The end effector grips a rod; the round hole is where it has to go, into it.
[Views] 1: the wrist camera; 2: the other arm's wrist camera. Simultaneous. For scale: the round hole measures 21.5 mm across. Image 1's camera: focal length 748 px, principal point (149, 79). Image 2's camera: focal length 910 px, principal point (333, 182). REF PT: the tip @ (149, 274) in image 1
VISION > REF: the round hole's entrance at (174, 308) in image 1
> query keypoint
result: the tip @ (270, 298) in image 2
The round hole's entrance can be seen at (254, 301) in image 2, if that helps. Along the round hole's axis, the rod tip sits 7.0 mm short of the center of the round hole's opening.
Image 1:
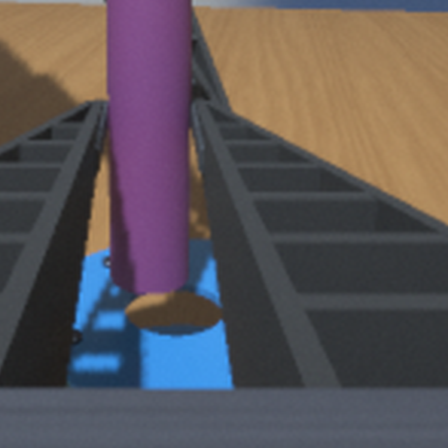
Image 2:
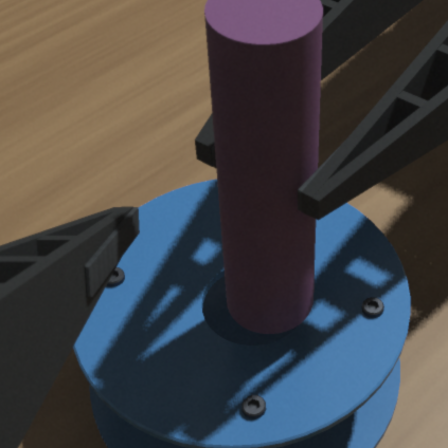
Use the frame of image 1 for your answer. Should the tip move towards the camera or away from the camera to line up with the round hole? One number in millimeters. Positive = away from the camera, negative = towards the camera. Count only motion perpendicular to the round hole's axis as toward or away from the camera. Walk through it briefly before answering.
Image 1: tip at (149, 274), round hole at (174, 308)
Image 2: tip at (270, 298), round hole at (254, 301)
Let g be the gap along the axis, d the offset away from image 1's camera, and s the offset to the right in image 1
s ≈ -5.5 mm
In image 1 it looks 6.9 mm out along the axis: 0.86 g + 0.5 d + 0.01 s = 6.9
In image 2 it looks 0.5 mm out along the axis: 0.61 g - 0.61 d + 0.51 s = 0.5
Solving: g = 7.1 mm, d = 1.7 mm
So: -1.7
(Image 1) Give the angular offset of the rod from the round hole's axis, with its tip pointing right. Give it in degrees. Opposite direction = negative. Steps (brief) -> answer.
Tip at (149, 274)
50 mm back along its center line: (149, 46)
If it were straight, that would be at (149, 46)
The difference has a component of 0.6 px left
At about 5.0 px/mm, that's 0.6 / 5.0 = 0.1 mm
Its back end leans asin(0.1 / 50) = 0° that way
So: 0
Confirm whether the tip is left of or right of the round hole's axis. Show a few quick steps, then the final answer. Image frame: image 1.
Tip at (149, 274), round hole at (174, 308)
Gap along the axis ≈ 7.0 mm
Pushed straight in, it lands at (149, 303)
Its miss has a component of 25.2 px left
Scale that way ≈ 4.62 px/mm
Offset = 25.2 / 4.62 = 5.5 mm
So: left
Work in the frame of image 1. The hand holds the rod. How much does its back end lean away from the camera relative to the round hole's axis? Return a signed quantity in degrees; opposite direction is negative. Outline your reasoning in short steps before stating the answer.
If it were straight, the rod would be seen about 62° from end-on
It's seen about 62° from end-on
Its back end leans 62 - 62 = 0°
So: 0
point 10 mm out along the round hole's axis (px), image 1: (175, 265)
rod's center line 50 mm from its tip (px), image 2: (265, 102)
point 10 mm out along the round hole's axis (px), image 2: (252, 270)
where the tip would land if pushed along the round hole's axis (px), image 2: (270, 319)
